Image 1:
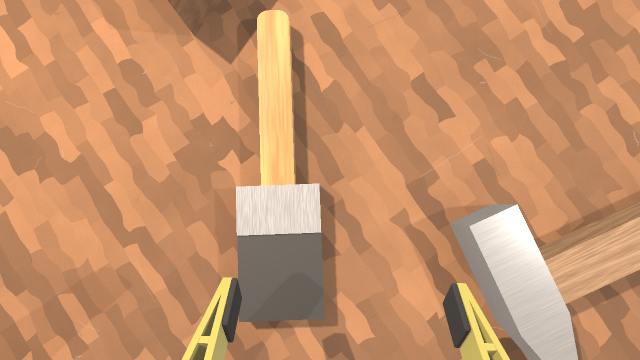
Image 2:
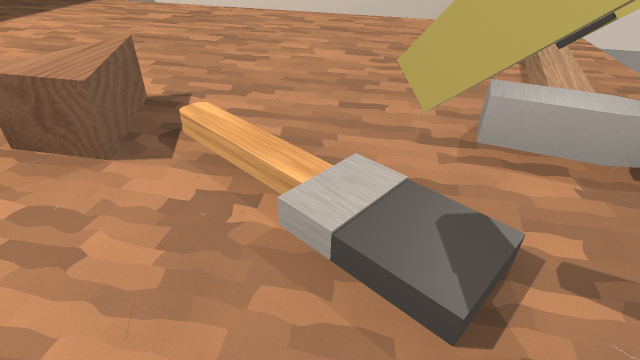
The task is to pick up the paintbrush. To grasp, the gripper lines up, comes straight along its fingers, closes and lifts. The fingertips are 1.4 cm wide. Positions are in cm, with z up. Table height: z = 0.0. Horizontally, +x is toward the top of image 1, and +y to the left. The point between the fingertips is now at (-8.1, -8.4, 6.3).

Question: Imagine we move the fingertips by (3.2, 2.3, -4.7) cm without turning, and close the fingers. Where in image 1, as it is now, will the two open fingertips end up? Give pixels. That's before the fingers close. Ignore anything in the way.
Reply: (218, 203) and (369, 207)

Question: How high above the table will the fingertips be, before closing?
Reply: 1.6 cm

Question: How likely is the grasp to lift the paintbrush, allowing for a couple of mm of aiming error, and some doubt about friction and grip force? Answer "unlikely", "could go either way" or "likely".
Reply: likely
